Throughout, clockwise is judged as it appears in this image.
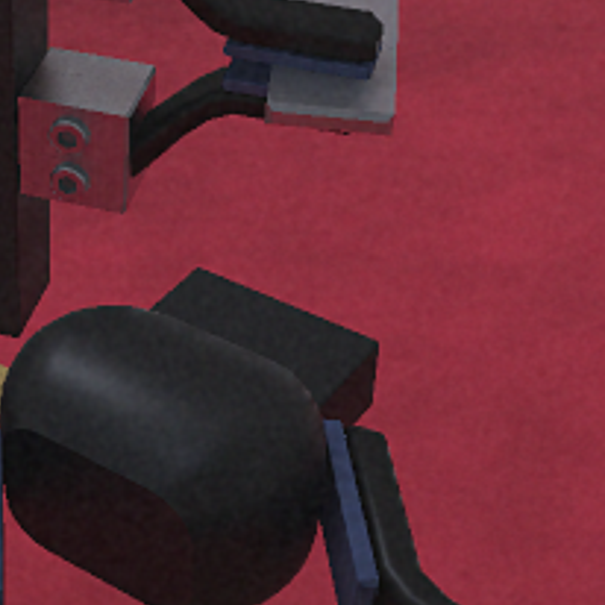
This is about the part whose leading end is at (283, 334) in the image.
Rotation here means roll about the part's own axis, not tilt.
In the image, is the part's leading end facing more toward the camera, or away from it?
away
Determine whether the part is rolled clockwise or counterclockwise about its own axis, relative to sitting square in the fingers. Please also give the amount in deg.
counterclockwise, 2.5 degrees
